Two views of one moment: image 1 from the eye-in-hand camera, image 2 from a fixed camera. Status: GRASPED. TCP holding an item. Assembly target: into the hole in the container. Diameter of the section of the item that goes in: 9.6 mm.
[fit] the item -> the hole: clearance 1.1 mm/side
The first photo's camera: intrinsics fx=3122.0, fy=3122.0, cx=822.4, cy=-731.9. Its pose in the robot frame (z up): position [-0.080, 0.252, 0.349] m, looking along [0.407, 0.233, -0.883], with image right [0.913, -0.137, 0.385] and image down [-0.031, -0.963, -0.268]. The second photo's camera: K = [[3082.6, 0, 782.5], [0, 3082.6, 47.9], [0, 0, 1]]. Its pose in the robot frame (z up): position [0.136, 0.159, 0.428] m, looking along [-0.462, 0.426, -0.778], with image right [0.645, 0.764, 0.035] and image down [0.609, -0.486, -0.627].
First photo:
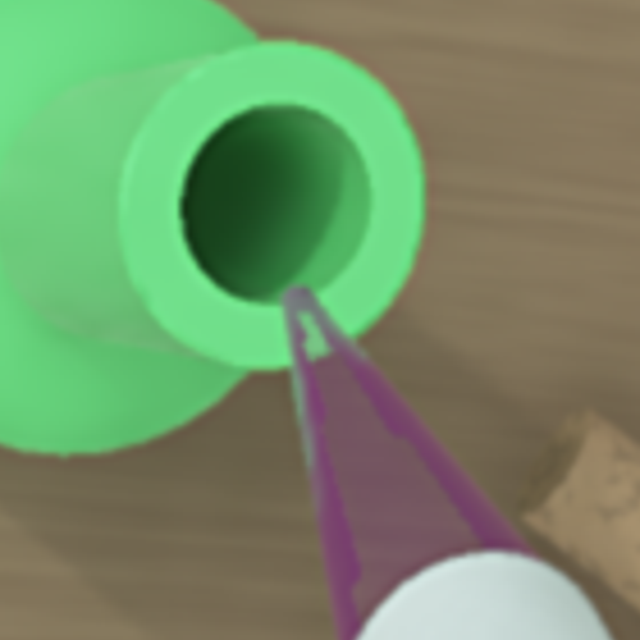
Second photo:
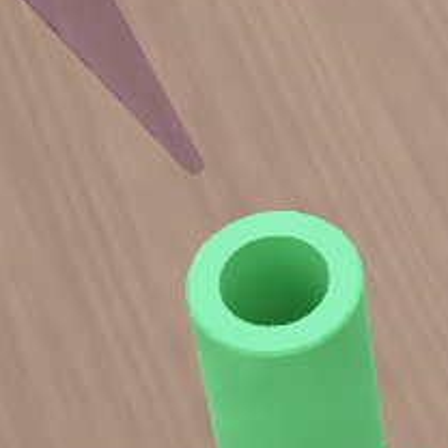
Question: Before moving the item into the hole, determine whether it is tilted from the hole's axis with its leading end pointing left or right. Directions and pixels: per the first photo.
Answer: Right

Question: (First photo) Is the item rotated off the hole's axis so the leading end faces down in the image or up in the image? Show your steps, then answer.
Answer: Leading end at (297, 302)
30 mm back along its center line: (391, 505)
If it were straight, that would be at (454, 318)
The difference has a component of 187.1 px down in the image
At about 23.73 px/mm, that's 187.1 / 23.73 = 7.9 mm
Its back end leans asin(7.9 / 30) = 15° that way, so its leading end points up in the image
Final answer: Up

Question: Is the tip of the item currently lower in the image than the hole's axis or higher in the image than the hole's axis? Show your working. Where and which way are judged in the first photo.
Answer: Leading end at (297, 302), hole at (276, 203)
Gap along the axis ≈ 20.1 mm
Pushed straight in, it lands at (218, 294)
Its miss has a component of 91.0 px down in the image
Scale that way ≈ 17.56 px/mm
Offset = 91.0 / 17.56 = 5.2 mm
Final answer: Lower
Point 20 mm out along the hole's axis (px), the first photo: (361, 201)
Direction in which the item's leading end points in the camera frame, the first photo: [-0.30, 0.02, 0.95]
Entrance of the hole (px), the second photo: (274, 280)
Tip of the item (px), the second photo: (195, 166)
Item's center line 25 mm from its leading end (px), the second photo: (94, 29)
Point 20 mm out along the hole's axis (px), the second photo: (255, 168)
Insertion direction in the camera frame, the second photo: [-0.03, 0.63, 0.78]
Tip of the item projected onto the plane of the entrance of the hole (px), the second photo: (216, 279)

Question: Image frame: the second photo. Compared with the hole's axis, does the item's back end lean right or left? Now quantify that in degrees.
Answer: Left, 16°
